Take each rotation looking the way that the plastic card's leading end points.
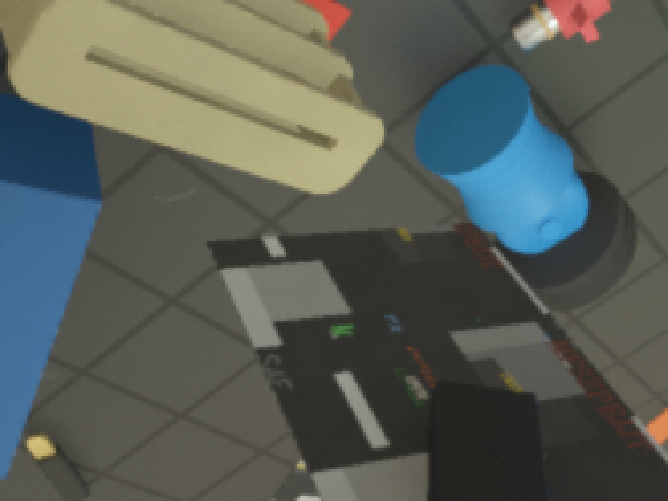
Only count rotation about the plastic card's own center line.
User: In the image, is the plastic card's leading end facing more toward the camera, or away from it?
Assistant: away
